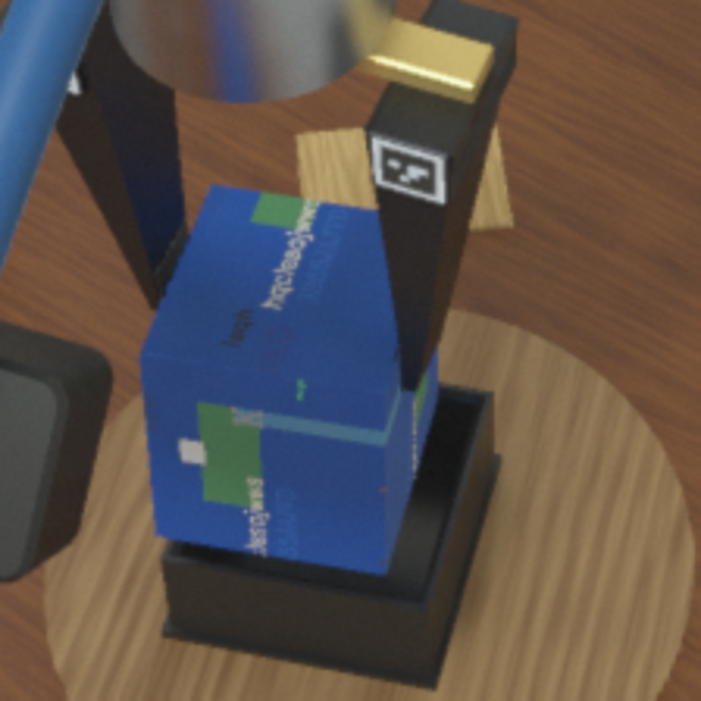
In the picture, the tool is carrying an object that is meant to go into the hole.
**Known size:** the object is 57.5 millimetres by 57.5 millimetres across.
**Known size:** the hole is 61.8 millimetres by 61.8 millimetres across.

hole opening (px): x=332, y=472
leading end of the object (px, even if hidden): x=300, y=466
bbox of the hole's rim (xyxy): [178, 359, 477, 596]
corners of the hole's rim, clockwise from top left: x=253, y=359, x=477, y=400, x=417, y=596, x=178, y=550
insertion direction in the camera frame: [-0.03, 0.74, 0.67]
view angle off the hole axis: 36°
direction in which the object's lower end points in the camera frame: [-0.06, 0.78, 0.62]
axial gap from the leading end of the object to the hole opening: 12.4 mm
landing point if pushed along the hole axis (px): x=303, y=496
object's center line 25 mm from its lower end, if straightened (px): x=295, y=405

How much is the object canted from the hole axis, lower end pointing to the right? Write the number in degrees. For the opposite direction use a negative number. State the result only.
-2

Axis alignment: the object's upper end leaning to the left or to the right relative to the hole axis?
right

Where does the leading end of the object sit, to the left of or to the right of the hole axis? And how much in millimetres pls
left, 7.8 mm

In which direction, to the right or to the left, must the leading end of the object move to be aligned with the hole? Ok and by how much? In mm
right, 7.8 mm

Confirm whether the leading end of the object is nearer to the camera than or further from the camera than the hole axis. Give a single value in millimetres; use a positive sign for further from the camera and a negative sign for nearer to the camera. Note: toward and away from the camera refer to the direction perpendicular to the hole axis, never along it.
-6.2

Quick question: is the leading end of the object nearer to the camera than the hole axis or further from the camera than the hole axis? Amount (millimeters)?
nearer, 6.2 mm

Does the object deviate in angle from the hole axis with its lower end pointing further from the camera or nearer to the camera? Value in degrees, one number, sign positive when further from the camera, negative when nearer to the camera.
-4

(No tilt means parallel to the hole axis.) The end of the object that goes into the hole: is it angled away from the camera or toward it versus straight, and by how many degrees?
Toward the camera, 4°

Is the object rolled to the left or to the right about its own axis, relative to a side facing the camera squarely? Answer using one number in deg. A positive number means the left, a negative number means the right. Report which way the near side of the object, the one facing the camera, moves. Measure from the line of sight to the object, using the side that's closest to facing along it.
16

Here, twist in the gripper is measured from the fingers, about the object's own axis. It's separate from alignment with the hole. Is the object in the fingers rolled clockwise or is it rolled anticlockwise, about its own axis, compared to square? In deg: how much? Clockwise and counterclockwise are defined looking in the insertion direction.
anticlockwise, 9°
